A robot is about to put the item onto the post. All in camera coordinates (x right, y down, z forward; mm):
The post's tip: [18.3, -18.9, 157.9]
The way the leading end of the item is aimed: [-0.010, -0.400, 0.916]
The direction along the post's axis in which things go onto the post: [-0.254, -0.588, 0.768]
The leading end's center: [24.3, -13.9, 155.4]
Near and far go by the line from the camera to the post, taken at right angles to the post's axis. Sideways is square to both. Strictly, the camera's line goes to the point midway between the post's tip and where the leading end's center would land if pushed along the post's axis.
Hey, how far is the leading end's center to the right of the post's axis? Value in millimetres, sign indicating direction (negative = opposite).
2
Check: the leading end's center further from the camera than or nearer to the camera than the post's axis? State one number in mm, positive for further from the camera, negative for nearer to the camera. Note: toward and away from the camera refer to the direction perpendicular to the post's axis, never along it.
5
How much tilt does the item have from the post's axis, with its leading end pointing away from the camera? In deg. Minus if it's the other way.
19
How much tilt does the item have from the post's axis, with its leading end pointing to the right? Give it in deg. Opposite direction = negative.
4
